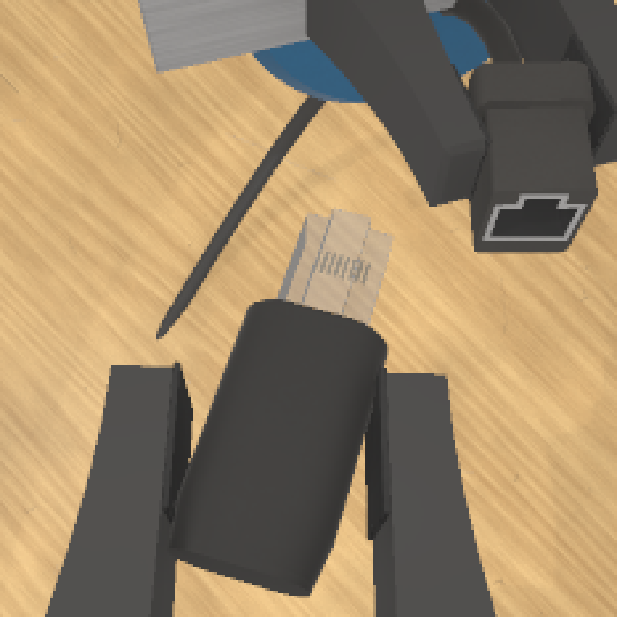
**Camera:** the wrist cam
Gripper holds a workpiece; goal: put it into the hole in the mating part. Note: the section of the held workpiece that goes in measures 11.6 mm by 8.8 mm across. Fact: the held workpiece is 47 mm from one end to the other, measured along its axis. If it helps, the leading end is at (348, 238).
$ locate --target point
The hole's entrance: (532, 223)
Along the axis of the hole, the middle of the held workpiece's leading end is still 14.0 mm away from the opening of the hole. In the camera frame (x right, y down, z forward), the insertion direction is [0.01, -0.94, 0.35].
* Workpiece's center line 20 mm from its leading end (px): (306, 367)
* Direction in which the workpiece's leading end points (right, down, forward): [0.28, -0.90, 0.34]
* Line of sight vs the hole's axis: 53.7°
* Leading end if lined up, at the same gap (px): (542, 298)
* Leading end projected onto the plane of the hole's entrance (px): (347, 156)
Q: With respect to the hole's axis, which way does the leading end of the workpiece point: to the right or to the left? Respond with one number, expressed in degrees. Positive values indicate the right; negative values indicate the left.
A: 15.2
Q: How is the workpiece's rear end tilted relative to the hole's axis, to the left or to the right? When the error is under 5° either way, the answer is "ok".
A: Left
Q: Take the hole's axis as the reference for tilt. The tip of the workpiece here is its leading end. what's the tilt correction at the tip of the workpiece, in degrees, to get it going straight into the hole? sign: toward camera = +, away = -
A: +4.4°
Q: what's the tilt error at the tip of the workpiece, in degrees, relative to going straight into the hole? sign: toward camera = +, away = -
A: -4.4°
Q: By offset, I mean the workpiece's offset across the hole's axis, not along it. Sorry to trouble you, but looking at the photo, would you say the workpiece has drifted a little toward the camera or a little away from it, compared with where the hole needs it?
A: toward
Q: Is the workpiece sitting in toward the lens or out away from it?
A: in
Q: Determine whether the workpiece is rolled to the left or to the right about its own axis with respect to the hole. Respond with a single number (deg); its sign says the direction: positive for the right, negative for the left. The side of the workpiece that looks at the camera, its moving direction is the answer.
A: 3.6
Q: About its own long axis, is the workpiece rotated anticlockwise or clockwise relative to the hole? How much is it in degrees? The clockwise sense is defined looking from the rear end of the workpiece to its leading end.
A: 3.6° clockwise
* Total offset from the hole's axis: 0.0336 m
